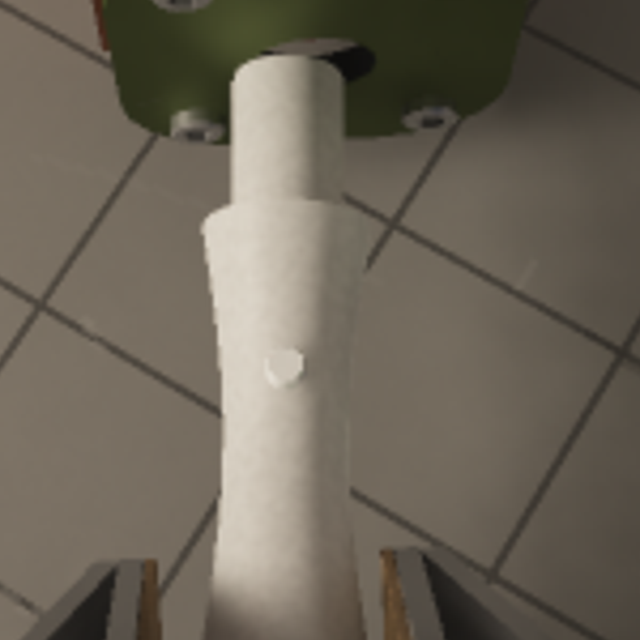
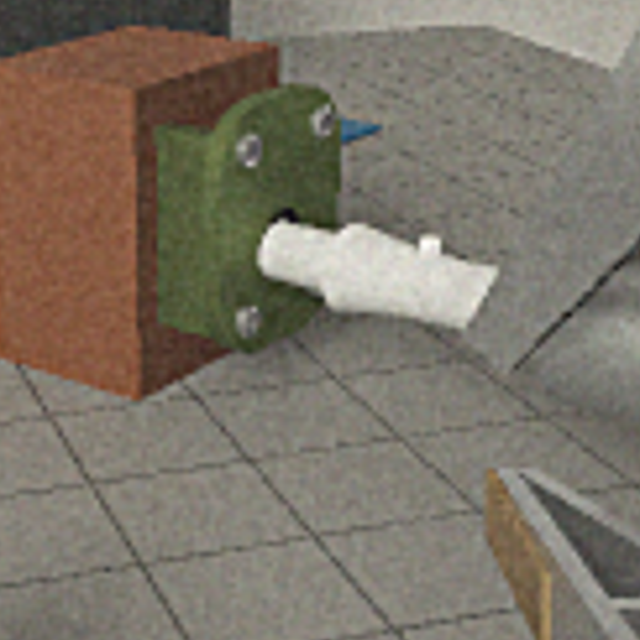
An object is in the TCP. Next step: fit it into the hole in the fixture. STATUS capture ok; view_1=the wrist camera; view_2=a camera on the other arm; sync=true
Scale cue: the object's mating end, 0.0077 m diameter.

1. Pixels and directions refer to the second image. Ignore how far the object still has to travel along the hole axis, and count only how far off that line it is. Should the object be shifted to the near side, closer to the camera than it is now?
No

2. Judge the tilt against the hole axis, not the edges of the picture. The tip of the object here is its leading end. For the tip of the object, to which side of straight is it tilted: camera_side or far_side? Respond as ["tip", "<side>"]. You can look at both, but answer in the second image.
["tip", "far_side"]

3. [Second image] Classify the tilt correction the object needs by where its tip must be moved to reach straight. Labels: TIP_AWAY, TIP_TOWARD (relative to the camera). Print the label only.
TIP_TOWARD

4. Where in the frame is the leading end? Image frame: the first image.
(288, 76)

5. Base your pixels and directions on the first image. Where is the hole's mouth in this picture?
(313, 64)

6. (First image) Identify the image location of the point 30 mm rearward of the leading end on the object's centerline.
(285, 492)

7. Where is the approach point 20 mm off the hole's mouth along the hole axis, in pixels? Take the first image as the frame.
(331, 336)

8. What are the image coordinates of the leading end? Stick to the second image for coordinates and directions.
(276, 249)

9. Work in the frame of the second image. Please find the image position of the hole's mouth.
(282, 239)

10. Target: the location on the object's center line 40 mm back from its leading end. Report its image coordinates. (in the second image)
(557, 319)

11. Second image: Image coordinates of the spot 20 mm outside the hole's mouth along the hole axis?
(417, 269)

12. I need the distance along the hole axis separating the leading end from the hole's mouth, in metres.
0.0004 m

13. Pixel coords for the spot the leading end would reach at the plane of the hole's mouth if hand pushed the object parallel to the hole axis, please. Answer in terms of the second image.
(274, 249)

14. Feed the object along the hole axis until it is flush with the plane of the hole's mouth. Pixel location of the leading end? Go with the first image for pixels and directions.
(287, 71)

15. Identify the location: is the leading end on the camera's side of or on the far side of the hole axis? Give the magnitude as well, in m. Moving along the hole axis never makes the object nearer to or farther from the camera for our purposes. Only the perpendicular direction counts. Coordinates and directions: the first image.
Far side, 0.0008 m
